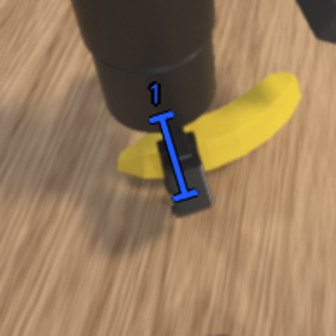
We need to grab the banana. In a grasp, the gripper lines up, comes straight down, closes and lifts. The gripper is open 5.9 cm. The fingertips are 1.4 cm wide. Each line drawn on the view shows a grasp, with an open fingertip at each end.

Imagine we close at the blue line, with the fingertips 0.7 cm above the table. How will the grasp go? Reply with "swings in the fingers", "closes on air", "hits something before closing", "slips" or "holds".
holds
